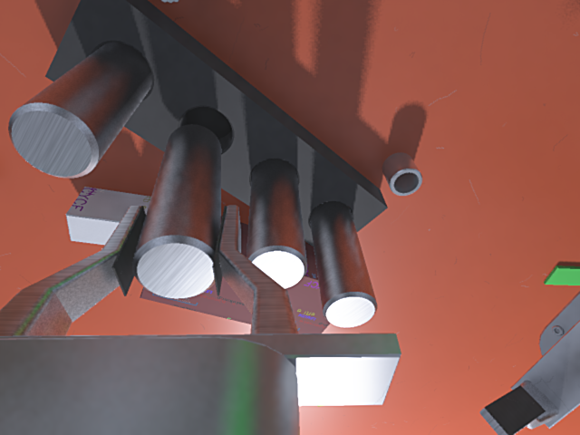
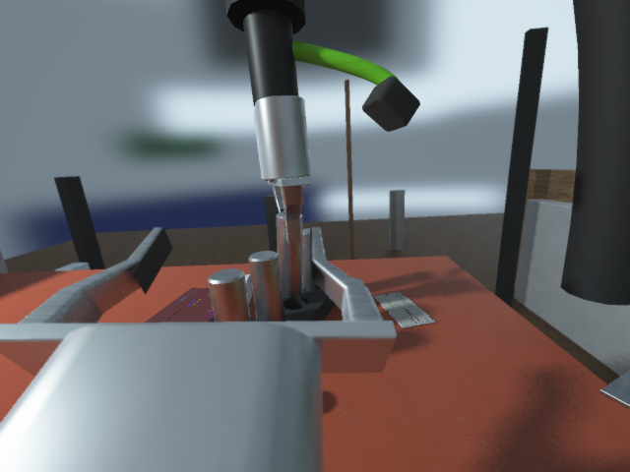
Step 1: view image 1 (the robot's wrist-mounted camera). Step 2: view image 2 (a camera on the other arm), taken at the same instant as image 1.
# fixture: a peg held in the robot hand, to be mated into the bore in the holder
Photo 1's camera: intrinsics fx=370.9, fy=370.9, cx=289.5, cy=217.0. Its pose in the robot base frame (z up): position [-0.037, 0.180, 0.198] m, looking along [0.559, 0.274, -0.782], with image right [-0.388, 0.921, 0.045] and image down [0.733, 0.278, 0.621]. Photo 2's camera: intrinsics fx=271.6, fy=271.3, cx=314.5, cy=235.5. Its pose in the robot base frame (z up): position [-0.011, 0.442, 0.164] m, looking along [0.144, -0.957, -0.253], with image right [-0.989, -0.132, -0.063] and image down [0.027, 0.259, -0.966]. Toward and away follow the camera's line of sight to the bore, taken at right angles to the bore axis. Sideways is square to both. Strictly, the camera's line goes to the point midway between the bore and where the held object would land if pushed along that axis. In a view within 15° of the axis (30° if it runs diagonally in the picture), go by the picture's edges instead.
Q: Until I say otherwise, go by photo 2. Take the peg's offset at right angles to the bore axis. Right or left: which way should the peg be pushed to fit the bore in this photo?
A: It should be pushed to the right.
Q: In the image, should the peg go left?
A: No
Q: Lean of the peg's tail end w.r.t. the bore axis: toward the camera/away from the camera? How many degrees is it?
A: toward, 5.3°
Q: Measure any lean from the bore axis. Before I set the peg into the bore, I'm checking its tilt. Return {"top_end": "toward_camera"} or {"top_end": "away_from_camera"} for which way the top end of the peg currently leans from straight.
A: {"top_end": "toward_camera"}
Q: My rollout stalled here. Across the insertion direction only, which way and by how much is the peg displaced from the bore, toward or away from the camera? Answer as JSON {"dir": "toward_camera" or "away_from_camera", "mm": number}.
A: {"dir": "away_from_camera", "mm": 4}
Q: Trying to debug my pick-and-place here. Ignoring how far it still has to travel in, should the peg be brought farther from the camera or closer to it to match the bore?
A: Closer
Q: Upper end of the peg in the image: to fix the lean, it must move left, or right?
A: left
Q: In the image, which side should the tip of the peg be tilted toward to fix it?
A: Right
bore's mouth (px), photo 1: (206, 132)
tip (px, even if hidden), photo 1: (194, 148)
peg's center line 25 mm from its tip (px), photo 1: (191, 172)
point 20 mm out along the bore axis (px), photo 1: (200, 151)
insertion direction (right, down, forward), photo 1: [-0.05, -0.62, 0.78]
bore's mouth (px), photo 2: (295, 302)
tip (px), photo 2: (290, 293)
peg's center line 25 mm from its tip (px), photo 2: (290, 272)
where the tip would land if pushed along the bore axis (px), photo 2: (291, 301)
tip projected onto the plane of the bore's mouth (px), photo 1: (197, 139)
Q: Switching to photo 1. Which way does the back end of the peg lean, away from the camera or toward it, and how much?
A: Toward the camera, 5.1 degrees.
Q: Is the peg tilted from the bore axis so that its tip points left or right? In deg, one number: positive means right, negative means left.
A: -4.1
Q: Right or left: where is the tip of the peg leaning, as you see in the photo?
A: left
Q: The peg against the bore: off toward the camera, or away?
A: away
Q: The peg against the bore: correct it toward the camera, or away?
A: toward the camera
